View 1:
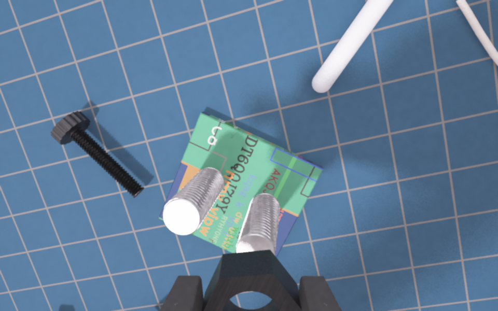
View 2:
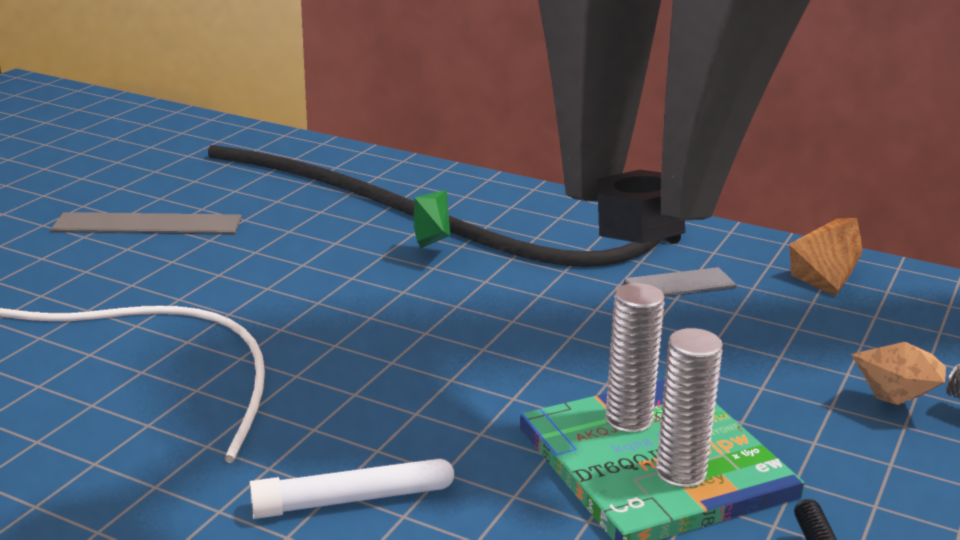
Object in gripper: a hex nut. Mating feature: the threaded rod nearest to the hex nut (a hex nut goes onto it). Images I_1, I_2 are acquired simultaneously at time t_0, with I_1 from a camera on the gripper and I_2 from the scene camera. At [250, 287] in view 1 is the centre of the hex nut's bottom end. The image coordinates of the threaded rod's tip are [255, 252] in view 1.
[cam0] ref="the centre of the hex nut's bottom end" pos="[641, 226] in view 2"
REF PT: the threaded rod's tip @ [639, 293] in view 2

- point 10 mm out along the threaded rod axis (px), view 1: [252, 266]
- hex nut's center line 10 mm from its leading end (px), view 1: [250, 308]
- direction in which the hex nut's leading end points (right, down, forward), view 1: [0.01, -0.22, 0.98]
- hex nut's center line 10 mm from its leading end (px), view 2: [640, 195]
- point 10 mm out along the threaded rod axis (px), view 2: [642, 265]
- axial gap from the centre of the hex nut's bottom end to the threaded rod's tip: 23 mm
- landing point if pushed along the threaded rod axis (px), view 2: [635, 293]
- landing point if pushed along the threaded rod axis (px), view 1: [258, 251]

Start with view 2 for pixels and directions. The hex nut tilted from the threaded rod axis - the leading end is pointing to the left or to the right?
right

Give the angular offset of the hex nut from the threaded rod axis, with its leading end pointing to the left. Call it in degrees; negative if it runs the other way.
-6

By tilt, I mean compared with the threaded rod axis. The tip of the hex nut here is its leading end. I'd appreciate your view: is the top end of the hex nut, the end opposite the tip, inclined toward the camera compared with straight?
No

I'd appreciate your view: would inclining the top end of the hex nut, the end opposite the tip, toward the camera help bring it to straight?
Yes

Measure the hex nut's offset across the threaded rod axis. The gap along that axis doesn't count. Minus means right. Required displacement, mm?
-1 mm

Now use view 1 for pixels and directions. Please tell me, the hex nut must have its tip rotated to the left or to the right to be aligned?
To the right.

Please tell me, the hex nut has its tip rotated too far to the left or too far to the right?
Too far to the left.

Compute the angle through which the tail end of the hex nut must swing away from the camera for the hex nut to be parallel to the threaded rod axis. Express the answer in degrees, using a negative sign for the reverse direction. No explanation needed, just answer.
2

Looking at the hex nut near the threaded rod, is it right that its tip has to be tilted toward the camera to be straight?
Yes
